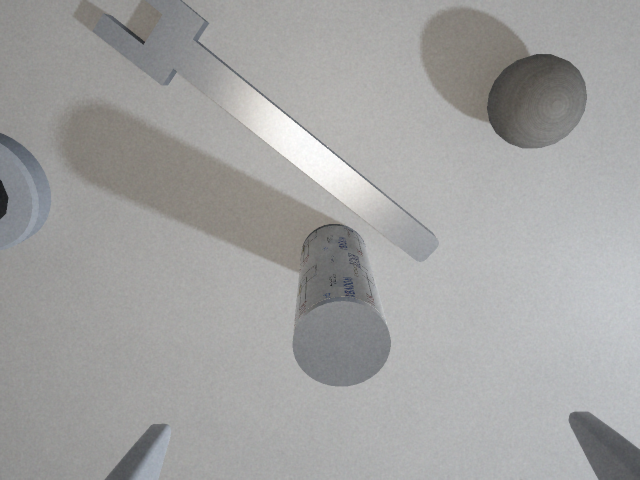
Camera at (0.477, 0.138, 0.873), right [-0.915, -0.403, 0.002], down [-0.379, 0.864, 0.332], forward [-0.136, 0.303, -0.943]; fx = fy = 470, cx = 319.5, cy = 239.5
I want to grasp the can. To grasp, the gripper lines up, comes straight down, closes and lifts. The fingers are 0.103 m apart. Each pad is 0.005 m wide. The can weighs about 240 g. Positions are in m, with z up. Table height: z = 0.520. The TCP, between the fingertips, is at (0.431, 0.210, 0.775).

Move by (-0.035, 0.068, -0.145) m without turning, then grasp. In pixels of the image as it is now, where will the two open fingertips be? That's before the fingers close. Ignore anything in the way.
(263, 361) and (433, 356)

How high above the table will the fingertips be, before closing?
0.110 m

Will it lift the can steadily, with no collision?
No
